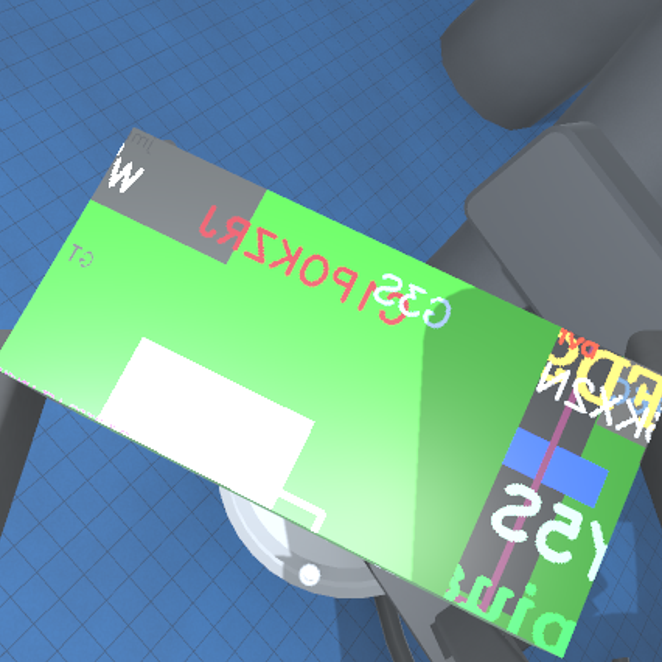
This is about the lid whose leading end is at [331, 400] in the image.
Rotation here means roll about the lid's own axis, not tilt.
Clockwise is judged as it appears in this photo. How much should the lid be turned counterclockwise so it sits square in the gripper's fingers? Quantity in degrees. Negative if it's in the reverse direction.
26
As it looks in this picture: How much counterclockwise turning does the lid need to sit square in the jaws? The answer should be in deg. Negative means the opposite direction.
26
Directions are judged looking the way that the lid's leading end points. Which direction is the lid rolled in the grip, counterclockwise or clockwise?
clockwise
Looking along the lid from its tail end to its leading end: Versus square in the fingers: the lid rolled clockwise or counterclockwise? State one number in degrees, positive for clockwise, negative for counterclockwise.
26
